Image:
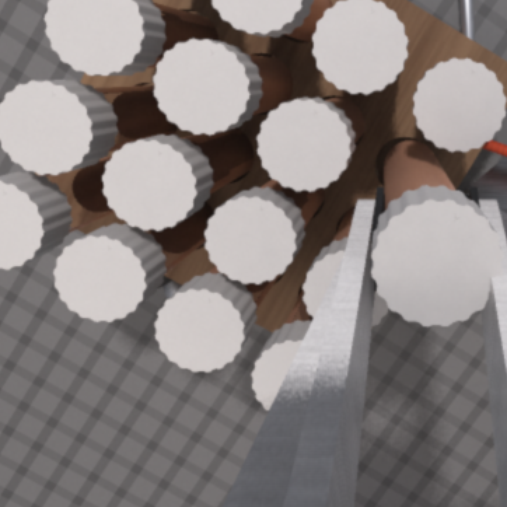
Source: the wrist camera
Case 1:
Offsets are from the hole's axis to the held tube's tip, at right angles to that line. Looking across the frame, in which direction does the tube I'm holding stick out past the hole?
To the right.

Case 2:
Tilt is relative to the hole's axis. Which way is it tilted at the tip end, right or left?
left

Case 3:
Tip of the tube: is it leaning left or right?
Left.
